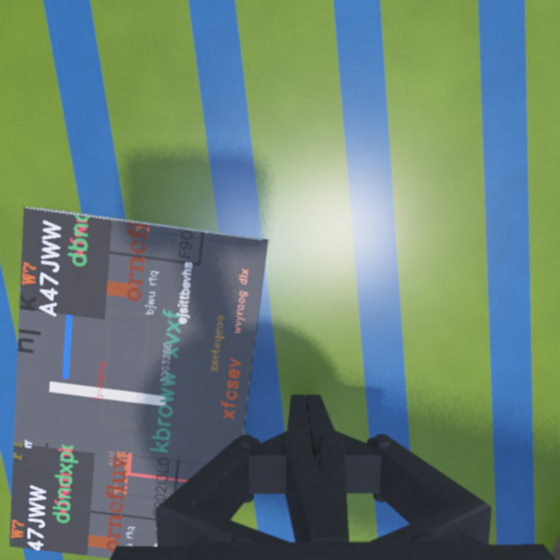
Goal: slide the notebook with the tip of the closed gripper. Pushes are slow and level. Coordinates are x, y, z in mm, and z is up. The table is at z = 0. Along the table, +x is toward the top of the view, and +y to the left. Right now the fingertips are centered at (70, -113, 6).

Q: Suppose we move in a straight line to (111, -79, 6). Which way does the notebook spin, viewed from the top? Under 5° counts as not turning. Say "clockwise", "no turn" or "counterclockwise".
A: counterclockwise
